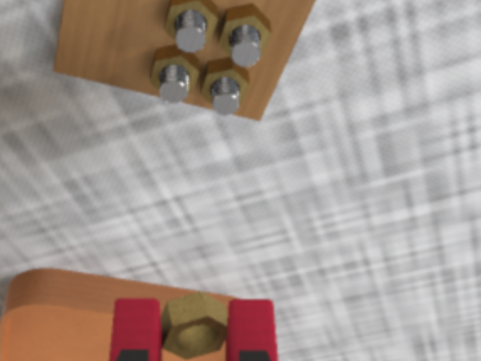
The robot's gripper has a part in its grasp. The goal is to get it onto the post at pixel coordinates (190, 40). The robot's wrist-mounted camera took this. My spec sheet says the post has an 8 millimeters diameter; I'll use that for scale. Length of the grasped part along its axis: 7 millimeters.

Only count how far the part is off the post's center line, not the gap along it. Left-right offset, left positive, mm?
-0.9 mm

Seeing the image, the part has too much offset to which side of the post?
The right

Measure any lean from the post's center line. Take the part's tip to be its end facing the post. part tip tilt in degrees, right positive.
-11

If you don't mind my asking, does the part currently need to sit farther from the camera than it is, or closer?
closer

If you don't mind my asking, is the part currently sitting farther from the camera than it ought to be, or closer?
farther
